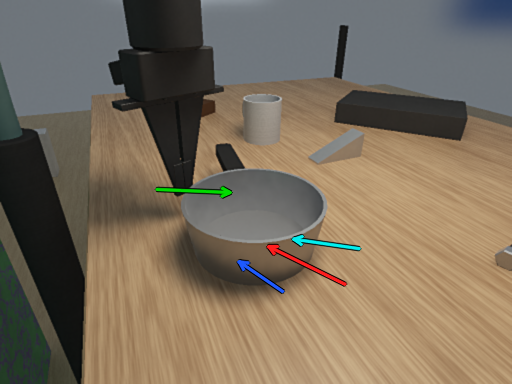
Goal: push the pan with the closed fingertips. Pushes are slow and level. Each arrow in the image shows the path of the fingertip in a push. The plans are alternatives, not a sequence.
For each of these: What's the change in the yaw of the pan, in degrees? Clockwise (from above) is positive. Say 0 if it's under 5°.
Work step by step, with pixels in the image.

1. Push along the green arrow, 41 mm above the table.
Center of mass: (252, 223)
Path: (157, 189) to (230, 192)
Looking along the push, its line passes 26 mm left of the center of mass.
Pushing on the left turns it clockwise.
Answer: 15

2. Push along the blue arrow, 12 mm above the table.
Center of mass: (252, 223)
Path: (282, 291) to (239, 261)
Looking along the push, its line passes 44 mm left of the center of mass.
Pushing on the left turns it clockwise.
Answer: 14
